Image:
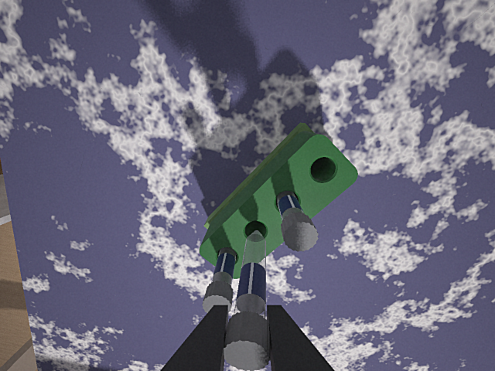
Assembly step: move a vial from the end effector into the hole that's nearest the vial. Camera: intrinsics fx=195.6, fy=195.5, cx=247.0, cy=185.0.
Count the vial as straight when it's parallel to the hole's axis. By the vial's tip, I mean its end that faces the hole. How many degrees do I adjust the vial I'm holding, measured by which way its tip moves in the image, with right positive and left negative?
-3°
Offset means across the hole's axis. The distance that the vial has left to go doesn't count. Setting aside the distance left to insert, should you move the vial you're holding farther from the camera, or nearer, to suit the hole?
Farther
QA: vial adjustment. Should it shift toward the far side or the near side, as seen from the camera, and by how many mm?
Far side, 2 mm
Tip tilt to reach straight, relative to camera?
2° away from the camera.
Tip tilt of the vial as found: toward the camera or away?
As found, the tip is tilted 2° toward the camera.
